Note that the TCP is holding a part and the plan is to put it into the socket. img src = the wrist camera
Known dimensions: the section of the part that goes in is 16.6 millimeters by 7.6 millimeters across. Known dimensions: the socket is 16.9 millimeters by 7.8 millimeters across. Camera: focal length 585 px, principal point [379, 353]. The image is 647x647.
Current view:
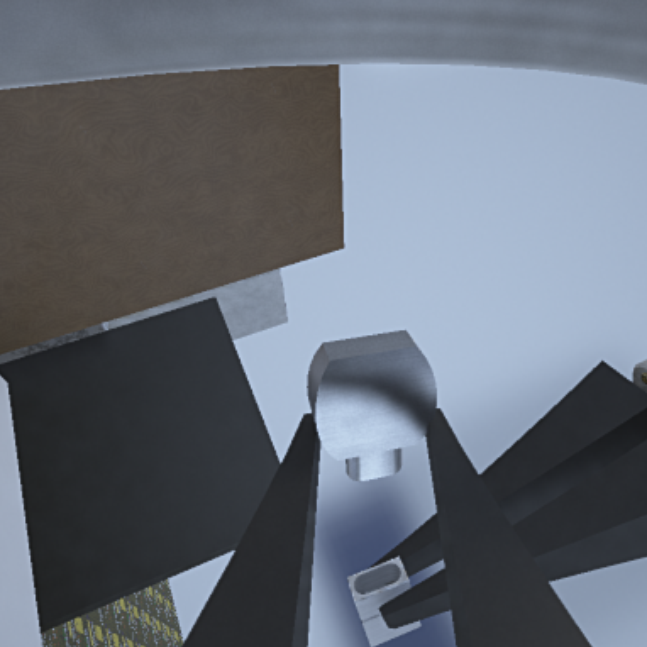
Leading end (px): [374, 469]
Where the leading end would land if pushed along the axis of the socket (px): [400, 568]
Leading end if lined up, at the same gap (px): [347, 480]

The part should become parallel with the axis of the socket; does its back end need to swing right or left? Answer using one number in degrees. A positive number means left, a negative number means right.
9.6

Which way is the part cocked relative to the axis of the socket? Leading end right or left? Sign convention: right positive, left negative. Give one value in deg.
-9.6

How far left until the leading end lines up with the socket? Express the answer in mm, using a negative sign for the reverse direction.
8.5
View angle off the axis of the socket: 34.5 deg
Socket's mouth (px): [377, 578]

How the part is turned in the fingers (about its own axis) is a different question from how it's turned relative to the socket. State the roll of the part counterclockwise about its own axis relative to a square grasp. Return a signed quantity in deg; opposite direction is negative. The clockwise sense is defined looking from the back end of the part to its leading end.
13.6

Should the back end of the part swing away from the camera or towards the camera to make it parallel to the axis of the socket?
Towards

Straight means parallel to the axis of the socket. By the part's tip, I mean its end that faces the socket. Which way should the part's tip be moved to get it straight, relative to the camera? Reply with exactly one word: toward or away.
away
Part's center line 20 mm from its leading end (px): [372, 414]
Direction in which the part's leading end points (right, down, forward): [0.03, 0.86, 0.51]

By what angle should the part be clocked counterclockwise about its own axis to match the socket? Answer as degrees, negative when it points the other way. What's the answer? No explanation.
2.2

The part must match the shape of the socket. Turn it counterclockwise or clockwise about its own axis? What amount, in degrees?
2.2 deg counterclockwise
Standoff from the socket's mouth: 49.4 mm
